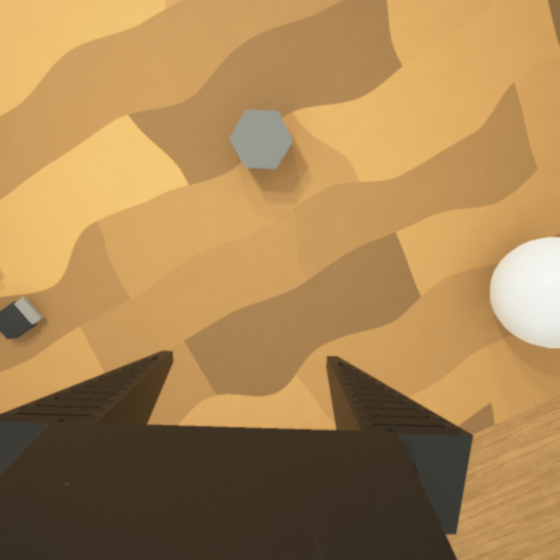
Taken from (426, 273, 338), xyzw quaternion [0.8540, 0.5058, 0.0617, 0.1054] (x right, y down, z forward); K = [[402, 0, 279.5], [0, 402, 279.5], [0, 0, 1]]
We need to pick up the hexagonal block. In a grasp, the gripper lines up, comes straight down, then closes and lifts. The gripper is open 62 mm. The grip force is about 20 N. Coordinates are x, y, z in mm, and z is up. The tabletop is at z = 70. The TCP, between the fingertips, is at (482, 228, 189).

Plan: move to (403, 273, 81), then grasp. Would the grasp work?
Yes
